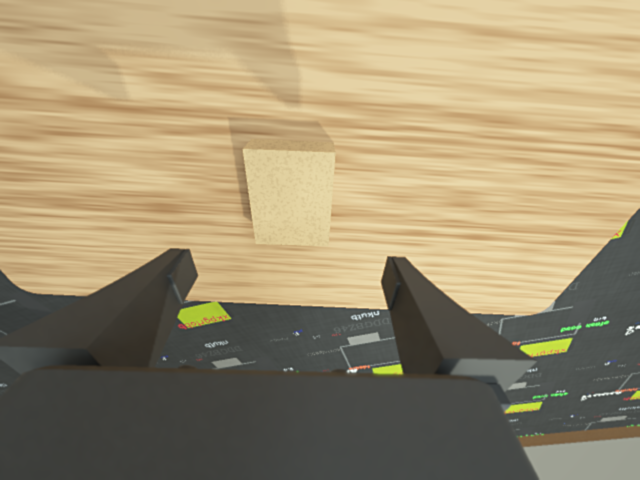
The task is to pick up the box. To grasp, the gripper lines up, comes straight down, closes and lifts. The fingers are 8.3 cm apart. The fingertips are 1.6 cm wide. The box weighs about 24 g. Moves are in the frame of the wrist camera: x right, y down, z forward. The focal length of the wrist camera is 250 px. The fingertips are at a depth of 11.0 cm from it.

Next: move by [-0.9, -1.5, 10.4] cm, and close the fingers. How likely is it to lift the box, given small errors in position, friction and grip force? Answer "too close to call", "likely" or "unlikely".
likely
